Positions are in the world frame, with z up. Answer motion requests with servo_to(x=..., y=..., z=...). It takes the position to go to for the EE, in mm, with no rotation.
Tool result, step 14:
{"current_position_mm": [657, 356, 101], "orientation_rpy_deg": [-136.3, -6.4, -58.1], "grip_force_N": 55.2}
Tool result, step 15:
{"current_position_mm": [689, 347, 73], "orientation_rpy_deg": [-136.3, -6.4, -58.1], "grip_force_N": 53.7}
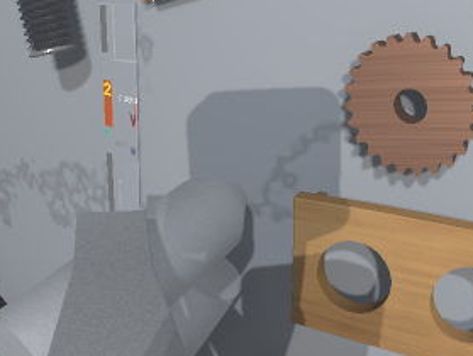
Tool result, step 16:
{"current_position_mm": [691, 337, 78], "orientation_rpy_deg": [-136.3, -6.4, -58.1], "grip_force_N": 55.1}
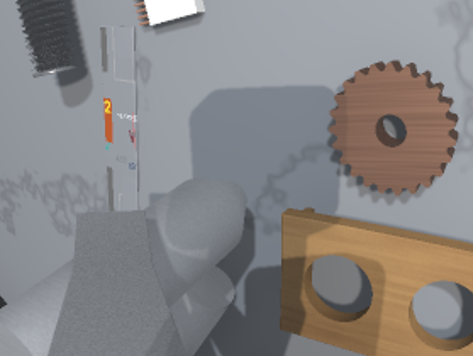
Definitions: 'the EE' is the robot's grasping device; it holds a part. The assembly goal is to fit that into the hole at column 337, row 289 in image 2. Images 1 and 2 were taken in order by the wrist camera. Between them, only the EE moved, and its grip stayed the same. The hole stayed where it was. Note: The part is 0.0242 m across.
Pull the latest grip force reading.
55.1 N

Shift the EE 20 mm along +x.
servo_to(x=711, y=337, z=78)

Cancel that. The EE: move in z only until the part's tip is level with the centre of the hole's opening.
servo_to(x=691, y=337, z=67)
